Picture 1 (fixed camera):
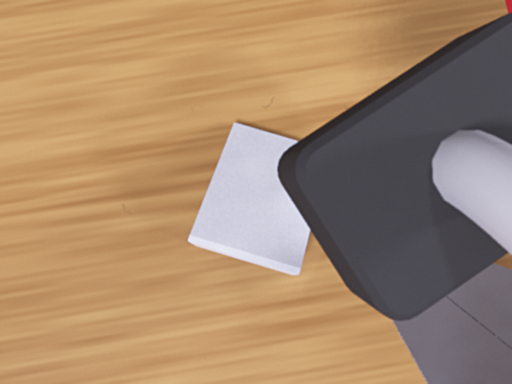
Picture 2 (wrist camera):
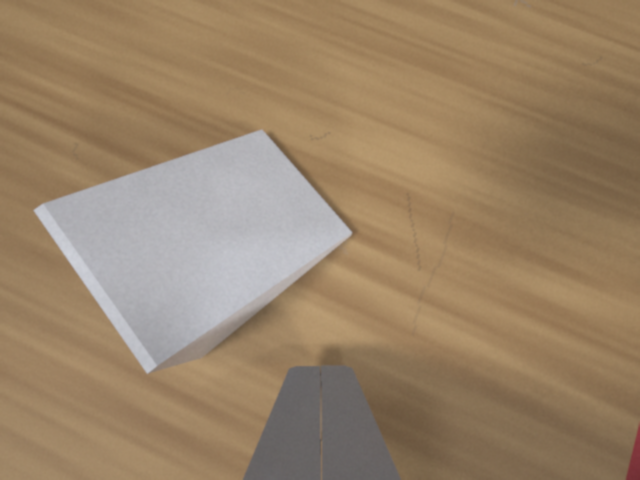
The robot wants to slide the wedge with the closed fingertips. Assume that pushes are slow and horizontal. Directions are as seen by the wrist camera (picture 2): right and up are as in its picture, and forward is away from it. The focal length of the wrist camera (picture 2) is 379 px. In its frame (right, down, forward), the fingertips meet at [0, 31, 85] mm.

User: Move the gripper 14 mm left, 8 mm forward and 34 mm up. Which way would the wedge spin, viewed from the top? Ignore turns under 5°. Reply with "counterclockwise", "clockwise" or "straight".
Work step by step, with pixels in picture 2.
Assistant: The push goes from [320, 378] to [263, 226].
In picture 2, it goes mostly up.
The center of mass is at [201, 247]. Projected to the push's height, it's at [205, 249].
The push's line passes right of the center of mass.
Pushing up, right of the center of mass, turns it counterclockwise.
Answer: counterclockwise
